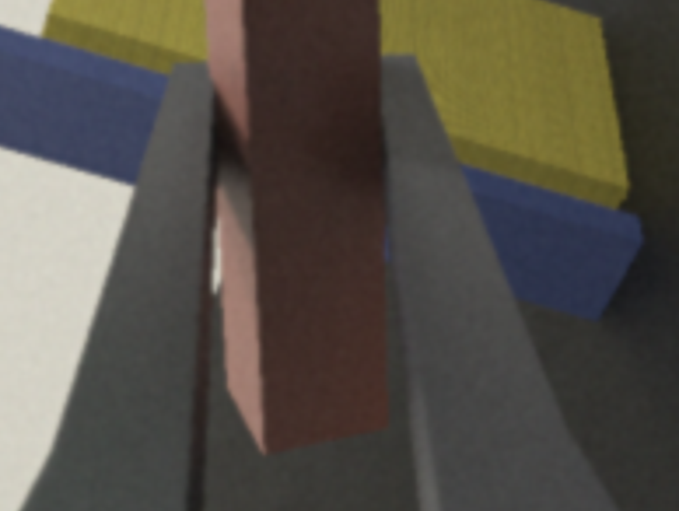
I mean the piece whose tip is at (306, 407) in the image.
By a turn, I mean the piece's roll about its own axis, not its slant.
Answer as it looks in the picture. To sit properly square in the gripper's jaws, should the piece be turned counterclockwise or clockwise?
Clockwise
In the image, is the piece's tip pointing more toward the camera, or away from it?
Away
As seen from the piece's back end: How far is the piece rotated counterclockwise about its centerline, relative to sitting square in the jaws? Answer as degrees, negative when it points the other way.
17
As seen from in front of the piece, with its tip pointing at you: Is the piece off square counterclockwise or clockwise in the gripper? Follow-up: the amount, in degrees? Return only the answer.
17 degrees clockwise
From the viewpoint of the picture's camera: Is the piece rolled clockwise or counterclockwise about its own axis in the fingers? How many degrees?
17 degrees counterclockwise
